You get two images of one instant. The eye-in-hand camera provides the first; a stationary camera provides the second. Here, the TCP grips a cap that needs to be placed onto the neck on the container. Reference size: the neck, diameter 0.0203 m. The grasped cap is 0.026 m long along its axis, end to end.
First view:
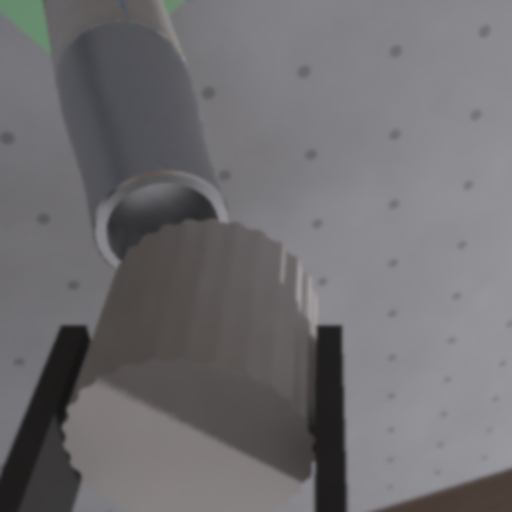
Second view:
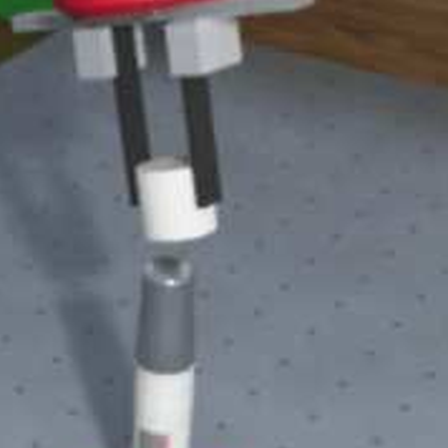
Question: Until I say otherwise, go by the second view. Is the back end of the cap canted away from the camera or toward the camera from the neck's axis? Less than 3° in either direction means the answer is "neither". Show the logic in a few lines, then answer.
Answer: If it were straight, the cap would be seen about 59° from end-on
It's seen about 76° from end-on
Its back end leans 76 - 59 = 17° away from the camera, so its leading end points toward the camera
Answer: away
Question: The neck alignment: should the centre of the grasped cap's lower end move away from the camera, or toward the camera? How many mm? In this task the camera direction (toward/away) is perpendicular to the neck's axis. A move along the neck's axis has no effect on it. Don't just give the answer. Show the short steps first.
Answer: The second view: leading end at (180, 230), neck at (168, 268)
The first view: leading end at (215, 307), neck at (163, 230)
Let g be the gap along the axis, d the offset away from the second view's camera, and s the offset to the right in the second view
s ≈ 3.5 mm
In the second view it looks 14.4 mm out along the axis: 0.85 g + 0.53 d = 14.4
In the first view it looks 11.3 mm out along the axis: 0.63 g - 0.67 d - 0.39 s = 11.3
Solving: g = 18.1 mm, d = -1.9 mm
Answer: away, 1.9 mm
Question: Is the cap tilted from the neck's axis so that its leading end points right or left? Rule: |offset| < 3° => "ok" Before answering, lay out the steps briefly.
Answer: Leading end at (180, 230)
20 mm back along its center line: (173, 179)
If it were straight, that would be at (182, 184)
The difference has a component of 9.3 px left
At about 2.75 px/mm, that's 9.3 / 2.75 = 3.4 mm
Its back end leans asin(3.4 / 20) = 10° that way, so its leading end points right
Answer: right
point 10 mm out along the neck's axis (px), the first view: (175, 275)
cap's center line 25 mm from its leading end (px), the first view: (191, 446)
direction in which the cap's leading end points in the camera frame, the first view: [0.00, -0.67, 0.74]
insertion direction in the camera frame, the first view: [-0.30, -0.74, 0.61]
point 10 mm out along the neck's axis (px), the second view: (169, 246)
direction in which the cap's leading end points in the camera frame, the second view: [0.17, 0.96, 0.24]
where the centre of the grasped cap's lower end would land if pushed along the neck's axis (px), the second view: (178, 271)
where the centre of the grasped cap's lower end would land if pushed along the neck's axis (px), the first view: (190, 223)
